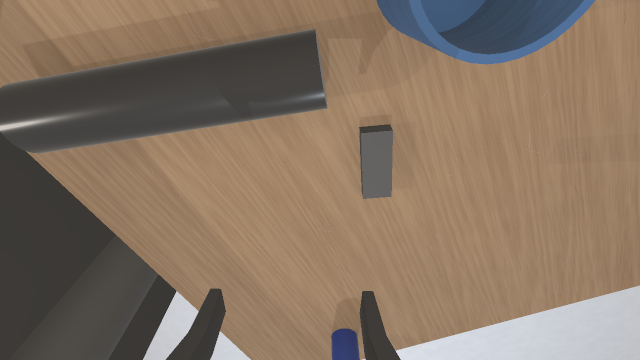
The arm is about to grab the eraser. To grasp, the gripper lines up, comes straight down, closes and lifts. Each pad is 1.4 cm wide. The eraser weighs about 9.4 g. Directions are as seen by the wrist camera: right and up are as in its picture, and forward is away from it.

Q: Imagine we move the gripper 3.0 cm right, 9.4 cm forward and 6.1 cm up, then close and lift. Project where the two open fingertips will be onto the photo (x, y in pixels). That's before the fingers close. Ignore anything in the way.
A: [307, 163] and [386, 164]

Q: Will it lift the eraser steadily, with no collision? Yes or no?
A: No

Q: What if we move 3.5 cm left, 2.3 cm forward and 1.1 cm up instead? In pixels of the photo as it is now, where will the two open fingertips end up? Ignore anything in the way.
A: [165, 259] and [281, 260]

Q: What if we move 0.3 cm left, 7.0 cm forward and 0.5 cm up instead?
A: [253, 249] and [341, 251]

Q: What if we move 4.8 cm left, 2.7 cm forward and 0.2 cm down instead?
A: [143, 284] and [256, 286]

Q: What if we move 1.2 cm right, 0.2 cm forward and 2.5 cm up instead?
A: [253, 239] and [388, 241]
